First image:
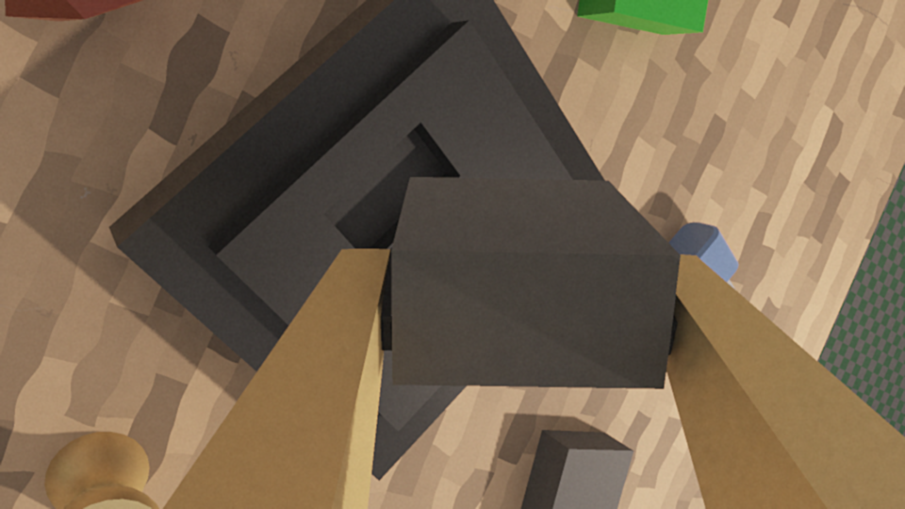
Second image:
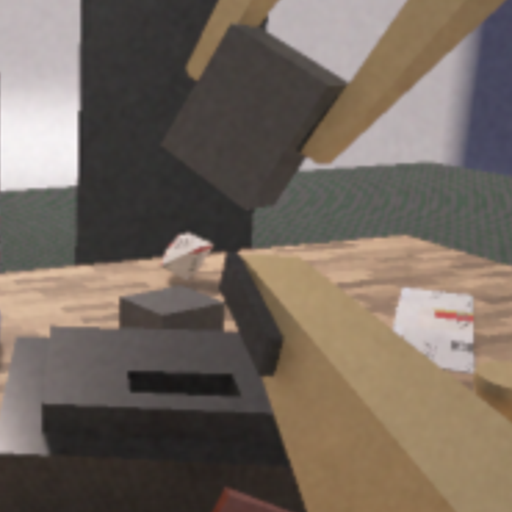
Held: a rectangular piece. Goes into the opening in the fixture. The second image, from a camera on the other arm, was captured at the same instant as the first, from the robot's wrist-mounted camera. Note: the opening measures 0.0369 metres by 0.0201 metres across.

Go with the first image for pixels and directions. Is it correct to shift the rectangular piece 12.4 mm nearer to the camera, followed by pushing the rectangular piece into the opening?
No. That move goes the wrong way. Swing the rectangular piece's rear end 14° toward the top of the picture and 25° further from the camera, pivoting on its leading end. Turn it 39° anticlockwise, as seen from its rear end. Move the rectangular piece 12.4 mm further from the camera. Then slide it straight in.
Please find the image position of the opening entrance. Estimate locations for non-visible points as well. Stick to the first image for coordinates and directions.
(395,194)
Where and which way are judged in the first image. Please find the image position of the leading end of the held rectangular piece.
(507,228)
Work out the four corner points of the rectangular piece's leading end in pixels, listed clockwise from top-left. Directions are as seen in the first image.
(410,177), (608,180), (600,277), (410,274)
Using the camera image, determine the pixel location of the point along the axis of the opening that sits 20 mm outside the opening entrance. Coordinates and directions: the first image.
(427,205)
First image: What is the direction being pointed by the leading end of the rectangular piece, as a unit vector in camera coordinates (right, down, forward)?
[0.00, -0.31, 0.95]
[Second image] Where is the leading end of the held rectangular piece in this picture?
(216,174)
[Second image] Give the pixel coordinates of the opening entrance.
(182,383)
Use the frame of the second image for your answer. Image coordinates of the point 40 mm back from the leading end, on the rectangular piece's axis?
(288,60)
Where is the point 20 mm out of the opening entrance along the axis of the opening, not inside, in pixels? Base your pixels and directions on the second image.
(185,328)
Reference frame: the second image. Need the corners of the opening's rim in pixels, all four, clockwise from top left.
(126,370), (232,374), (242,397), (129,392)
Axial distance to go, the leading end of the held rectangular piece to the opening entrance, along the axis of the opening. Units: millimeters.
74.8 mm
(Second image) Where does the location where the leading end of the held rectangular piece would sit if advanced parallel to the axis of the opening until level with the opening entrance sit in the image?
(203,397)
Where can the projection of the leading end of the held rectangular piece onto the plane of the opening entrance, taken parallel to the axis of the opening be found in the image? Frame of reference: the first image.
(356,178)
